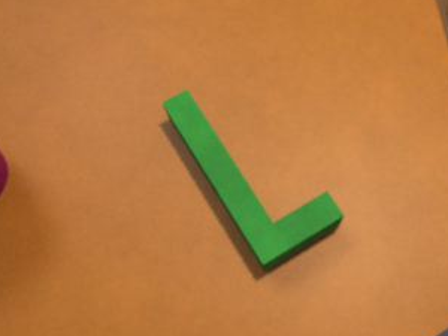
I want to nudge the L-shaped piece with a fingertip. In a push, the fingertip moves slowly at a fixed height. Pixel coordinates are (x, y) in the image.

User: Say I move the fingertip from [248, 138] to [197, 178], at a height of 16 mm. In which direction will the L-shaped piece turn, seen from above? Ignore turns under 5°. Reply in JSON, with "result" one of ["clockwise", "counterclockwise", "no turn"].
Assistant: {"result": "counterclockwise"}
